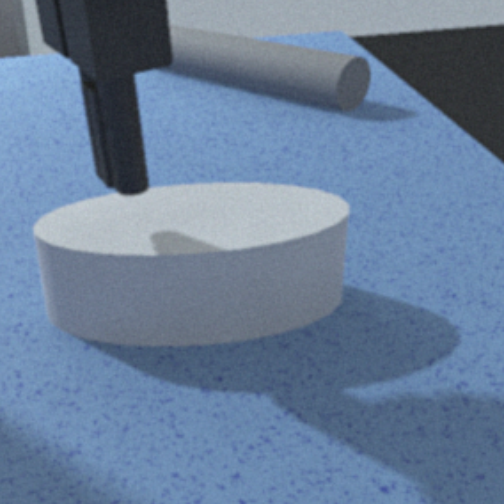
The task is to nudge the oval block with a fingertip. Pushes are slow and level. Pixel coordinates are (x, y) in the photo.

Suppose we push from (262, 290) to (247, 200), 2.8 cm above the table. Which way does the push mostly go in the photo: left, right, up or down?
up

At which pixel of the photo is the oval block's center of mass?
(191, 260)

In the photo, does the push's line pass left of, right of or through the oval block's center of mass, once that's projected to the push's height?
Right of it

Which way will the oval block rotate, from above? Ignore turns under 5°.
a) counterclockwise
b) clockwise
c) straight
a
